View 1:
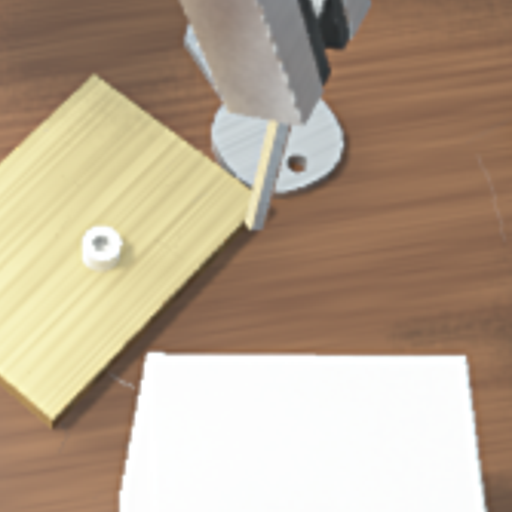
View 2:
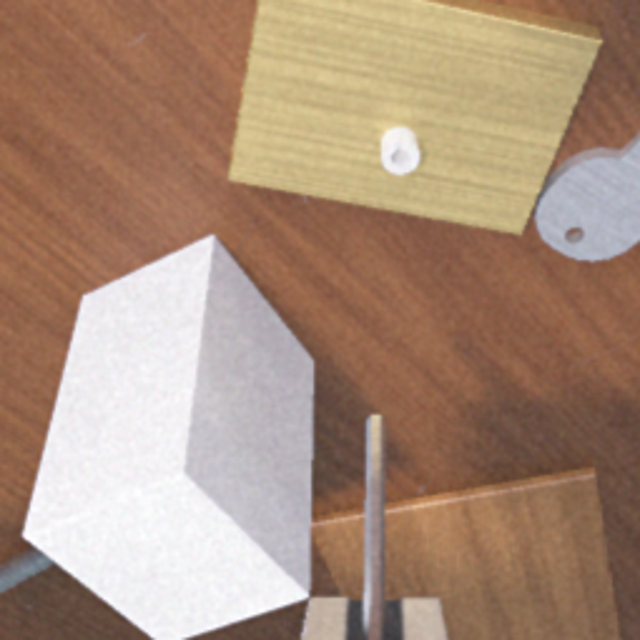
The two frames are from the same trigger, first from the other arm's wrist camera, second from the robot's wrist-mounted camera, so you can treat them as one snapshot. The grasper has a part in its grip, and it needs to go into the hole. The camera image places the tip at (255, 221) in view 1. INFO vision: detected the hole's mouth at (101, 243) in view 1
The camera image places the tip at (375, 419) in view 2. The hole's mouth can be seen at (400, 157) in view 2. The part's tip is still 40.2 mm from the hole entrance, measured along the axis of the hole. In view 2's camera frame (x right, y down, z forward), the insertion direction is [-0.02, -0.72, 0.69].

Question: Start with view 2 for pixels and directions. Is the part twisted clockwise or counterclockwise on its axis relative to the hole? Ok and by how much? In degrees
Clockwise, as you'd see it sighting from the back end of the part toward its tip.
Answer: Hard to tell from this view: somewhere between 4° counterclockwise and 43° counterclockwise. A closer look or another angle would help.

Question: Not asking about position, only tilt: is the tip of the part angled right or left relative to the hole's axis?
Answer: Right

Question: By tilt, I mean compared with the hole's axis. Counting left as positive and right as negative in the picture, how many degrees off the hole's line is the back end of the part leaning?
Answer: 2°

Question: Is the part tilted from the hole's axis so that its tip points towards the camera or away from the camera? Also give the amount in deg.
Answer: Away, 1°

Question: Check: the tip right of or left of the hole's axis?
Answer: Left

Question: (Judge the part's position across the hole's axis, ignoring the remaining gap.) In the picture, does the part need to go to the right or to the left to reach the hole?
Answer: It needs to go to the right.

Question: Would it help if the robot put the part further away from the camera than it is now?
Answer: No

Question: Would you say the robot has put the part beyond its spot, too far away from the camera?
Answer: Yes
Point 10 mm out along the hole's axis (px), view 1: (104, 216)
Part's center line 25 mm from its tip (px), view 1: (278, 132)
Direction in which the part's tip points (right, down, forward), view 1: [0.08, 0.39, 0.92]
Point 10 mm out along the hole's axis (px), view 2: (403, 189)
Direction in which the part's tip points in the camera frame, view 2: [0.01, -0.71, 0.71]
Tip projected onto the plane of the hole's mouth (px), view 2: (370, 272)
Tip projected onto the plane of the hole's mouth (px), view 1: (221, 332)

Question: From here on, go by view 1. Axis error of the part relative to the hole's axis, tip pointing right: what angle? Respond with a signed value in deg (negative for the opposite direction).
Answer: 2

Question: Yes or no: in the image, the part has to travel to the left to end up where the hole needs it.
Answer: Yes
